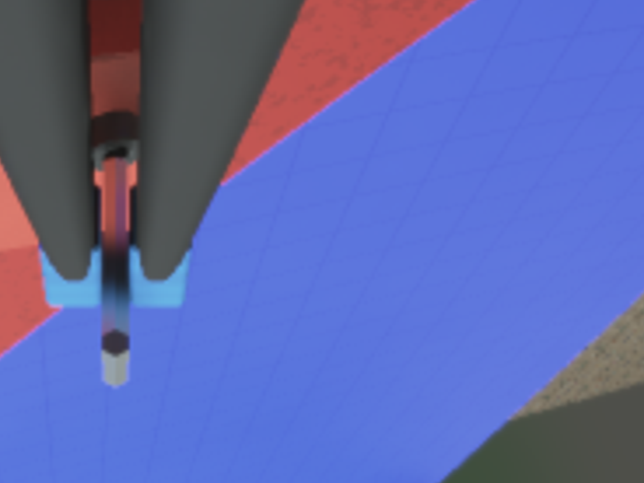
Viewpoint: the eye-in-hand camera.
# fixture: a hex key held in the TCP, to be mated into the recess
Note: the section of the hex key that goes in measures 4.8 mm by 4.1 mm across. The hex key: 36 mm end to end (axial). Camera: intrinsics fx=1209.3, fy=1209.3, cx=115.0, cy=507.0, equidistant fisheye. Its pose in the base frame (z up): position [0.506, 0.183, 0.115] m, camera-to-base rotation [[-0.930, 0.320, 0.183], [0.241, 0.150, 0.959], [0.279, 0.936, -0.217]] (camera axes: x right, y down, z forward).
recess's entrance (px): [117, 156]
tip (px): [115, 163]
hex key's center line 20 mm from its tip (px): [115, 271]
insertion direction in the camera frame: [-0.28, -0.94, 0.22]
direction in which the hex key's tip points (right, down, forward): [0.00, -0.97, 0.24]
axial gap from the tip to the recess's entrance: 2 mm
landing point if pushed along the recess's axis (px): [112, 155]
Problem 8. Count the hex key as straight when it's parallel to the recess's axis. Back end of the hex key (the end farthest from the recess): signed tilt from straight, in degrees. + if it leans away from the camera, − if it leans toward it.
-3.5°
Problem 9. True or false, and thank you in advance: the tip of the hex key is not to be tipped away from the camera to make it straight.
True
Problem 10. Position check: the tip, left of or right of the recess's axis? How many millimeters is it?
1 mm left
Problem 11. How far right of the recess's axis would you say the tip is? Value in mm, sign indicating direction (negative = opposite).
-1
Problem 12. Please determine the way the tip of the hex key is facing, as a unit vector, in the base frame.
[-0.27, 0.08, -0.96]
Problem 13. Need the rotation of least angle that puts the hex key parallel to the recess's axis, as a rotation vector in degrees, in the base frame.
[-5, -15, 0]
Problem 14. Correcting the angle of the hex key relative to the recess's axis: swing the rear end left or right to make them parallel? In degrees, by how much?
15.8° right
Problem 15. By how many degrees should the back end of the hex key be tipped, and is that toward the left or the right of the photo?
15.8°, toward the right.
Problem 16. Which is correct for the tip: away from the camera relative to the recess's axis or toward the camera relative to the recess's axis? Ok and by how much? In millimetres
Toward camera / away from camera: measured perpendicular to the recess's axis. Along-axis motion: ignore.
1 mm toward
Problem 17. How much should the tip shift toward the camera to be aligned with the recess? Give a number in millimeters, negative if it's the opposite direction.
-1
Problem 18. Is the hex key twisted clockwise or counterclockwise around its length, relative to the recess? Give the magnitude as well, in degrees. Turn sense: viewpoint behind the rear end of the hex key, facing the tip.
Hard to tell from this view: probably between 4.0° clockwise and 53.0° counterclockwise. I'd look again from closer, or from another side.
